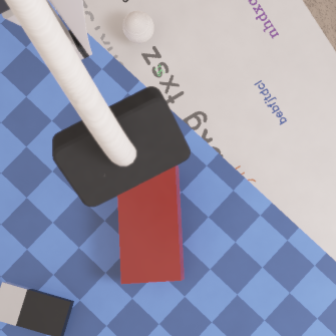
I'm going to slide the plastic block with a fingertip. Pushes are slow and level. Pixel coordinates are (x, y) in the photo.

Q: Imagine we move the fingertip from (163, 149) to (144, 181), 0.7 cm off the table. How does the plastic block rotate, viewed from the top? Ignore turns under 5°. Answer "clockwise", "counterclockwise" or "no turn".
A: counterclockwise
